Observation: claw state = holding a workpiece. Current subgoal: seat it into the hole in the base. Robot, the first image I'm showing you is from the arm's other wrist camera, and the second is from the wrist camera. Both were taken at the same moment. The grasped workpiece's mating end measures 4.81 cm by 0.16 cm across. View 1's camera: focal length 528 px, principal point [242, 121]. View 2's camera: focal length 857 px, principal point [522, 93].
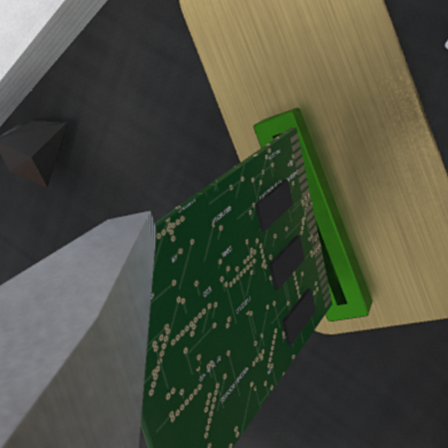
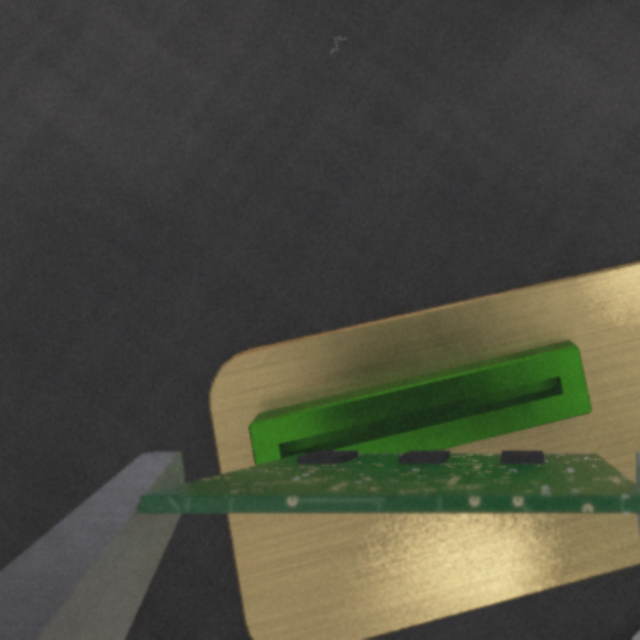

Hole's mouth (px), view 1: [310, 220]
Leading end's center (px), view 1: [312, 219]
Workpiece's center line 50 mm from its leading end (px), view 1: [186, 352]
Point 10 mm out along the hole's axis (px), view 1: [299, 235]
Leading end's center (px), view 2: [448, 458]
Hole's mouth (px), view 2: [423, 418]
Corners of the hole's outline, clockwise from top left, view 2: [278, 443], [560, 376], [563, 393], [281, 462]
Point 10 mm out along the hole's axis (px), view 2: [423, 433]
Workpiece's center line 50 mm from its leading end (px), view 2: [410, 490]
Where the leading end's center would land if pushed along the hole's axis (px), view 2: [447, 442]
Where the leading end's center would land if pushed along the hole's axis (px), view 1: [322, 205]
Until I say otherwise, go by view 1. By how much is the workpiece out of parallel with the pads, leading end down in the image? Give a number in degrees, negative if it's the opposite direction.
0
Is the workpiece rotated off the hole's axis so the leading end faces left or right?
Right
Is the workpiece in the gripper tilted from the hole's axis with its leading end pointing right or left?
Right
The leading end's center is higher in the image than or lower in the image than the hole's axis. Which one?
Higher
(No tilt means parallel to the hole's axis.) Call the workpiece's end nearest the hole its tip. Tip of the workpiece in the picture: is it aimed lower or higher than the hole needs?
higher
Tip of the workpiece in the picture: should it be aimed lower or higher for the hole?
lower
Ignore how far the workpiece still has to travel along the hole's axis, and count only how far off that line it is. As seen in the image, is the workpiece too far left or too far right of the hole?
Too far right
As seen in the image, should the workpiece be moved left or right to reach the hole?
Left
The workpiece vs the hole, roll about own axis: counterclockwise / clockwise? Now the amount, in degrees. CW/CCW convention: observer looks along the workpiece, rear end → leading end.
Clockwise, 12 degrees
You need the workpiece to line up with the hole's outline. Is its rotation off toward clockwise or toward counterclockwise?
It's off toward clockwise.
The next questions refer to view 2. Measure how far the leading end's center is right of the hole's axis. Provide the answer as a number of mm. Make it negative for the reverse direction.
4.1
